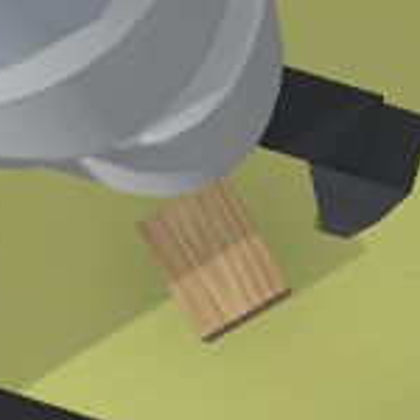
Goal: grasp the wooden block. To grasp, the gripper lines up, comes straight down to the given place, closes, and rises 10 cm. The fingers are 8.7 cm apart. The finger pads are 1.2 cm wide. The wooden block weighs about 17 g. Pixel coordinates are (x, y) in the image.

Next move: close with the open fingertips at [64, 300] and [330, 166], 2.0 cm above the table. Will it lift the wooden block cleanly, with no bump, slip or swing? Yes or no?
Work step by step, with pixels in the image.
Way in: clear.
The fingers overlap it by 0.5 cm from their tips.
Width at the pads: 3.0 cm
Once gripped, the pads press on it head-on.
Weight: about 17 g
Center of mass: [215, 260], 0.8 cm horizontally from the middle of where it's gripped
The pads can hold that.
Answer: Yes
